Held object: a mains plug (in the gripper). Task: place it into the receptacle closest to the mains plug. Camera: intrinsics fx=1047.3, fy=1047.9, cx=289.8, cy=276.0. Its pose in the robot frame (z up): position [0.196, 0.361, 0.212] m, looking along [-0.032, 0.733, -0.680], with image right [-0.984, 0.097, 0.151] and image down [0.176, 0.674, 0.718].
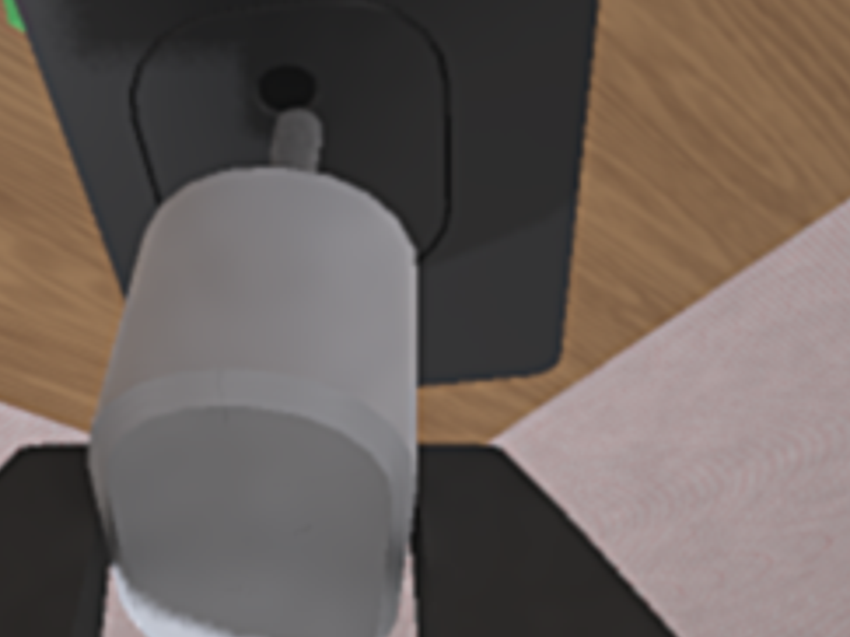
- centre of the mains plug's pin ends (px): (298, 201)
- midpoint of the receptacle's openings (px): (299, 165)
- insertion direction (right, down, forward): [-0.03, -0.74, 0.68]
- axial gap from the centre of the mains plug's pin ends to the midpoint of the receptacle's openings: 2.7 mm
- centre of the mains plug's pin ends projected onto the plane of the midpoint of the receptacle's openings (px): (297, 183)
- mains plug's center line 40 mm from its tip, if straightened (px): (315, 558)
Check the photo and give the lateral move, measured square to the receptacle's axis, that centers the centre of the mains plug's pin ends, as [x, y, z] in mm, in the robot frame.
[-0.4, -2.4, 0.1]
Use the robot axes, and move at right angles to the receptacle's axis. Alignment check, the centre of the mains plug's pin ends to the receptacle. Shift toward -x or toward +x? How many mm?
-x, 0.4 mm
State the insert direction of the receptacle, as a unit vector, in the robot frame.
[-0.12, 0.00, -0.99]
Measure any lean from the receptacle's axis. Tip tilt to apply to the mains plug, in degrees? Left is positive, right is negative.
+6°
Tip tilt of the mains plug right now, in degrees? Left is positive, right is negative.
-6°
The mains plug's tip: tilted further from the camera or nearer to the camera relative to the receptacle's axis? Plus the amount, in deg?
further, 4°
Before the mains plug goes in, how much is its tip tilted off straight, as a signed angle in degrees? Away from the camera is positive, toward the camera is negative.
+4°
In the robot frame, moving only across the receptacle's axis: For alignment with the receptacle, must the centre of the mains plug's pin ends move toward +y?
no
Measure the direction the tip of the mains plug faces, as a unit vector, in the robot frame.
[-0.23, 0.07, -0.97]
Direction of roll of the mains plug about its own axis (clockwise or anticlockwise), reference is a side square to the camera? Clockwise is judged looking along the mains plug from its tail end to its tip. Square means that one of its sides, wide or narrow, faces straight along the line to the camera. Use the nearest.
anticlockwise
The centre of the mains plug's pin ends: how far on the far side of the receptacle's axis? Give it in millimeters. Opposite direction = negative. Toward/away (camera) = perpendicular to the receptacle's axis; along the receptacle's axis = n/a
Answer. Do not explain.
+2.4
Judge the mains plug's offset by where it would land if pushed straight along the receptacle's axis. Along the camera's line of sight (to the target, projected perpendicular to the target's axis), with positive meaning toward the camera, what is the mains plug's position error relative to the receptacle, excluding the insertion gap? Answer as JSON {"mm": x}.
{"mm": -2.4}
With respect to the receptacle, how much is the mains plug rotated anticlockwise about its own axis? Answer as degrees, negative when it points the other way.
-7
